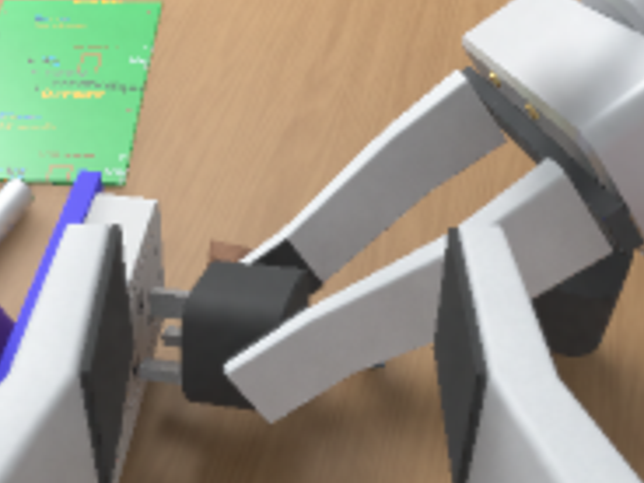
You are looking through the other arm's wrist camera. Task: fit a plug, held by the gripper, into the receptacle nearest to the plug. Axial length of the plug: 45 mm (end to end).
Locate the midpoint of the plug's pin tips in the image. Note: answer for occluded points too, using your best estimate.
(152, 323)

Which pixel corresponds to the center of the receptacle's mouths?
(141, 320)

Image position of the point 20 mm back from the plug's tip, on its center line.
(215, 331)

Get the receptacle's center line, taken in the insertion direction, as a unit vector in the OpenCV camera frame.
[-0.99, -0.12, 0.10]

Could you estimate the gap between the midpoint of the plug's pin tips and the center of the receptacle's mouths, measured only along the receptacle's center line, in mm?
2

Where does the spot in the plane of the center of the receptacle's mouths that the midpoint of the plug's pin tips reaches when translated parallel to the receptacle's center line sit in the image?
(145, 322)

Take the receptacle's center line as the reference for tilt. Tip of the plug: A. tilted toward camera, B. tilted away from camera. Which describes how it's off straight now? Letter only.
B

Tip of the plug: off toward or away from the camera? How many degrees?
Away, 7°

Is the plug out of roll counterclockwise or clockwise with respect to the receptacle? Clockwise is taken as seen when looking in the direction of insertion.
Clockwise

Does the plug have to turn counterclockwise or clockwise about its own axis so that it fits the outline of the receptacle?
Counterclockwise

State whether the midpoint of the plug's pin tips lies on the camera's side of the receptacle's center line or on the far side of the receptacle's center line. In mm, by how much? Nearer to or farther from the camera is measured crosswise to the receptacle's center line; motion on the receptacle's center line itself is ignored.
Unclear from this view: probably between 11 mm to the camera's side and 12 mm to the far side. A closer look or another angle would help.
